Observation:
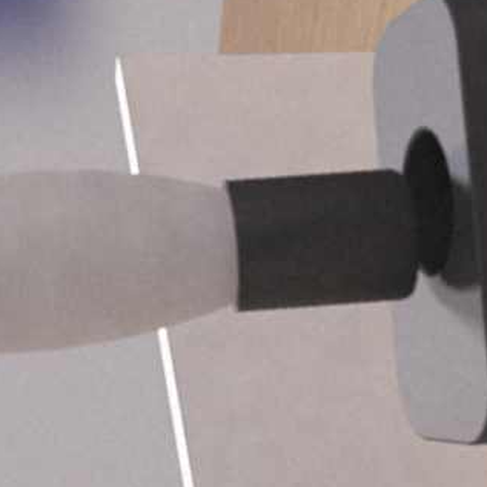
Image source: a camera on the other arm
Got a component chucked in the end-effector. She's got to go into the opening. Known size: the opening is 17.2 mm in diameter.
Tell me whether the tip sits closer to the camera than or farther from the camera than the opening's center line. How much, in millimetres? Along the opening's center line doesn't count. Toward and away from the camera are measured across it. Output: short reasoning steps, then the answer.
Tip at (402, 233), opening at (425, 201)
Gap along the axis ≈ 3.5 mm
Pushed straight in, it lands at (430, 232)
Its miss has a component of 3.2 px closer to the camera
Scale that way ≈ 2.94 px/mm
Offset = 3.2 / 2.94 = 1.1 mm
Answer: Closer, 1.1 mm
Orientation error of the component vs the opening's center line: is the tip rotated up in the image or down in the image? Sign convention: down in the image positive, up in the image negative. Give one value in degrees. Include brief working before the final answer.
Tip at (402, 233)
30 mm back along its center line: (149, 251)
If it were straight, that would be at (151, 241)
The difference has a component of 11.0 px down in the image
At about 8.65 px/mm, that's 11.0 / 8.65 = 1.3 mm
Its rear end leans asin(1.3 / 30) = 2° that way, so its tip points up in the image
Answer: -2
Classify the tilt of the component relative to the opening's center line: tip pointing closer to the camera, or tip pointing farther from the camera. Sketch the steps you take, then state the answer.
If it were straight, the component would be seen about 71° from end-on
It's seen about 77° from end-on
Its rear end leans 77 - 71 = 6° farther from the camera, so its tip points closer to the camera
Answer: Closer
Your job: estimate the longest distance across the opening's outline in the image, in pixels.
144 px
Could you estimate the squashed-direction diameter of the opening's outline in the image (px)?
50 px
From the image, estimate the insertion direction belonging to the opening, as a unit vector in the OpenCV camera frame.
[0.99, -0.02, 0.11]
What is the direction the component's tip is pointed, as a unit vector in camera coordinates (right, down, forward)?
[1.00, -0.07, 0.03]
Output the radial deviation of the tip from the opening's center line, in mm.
3.8 mm
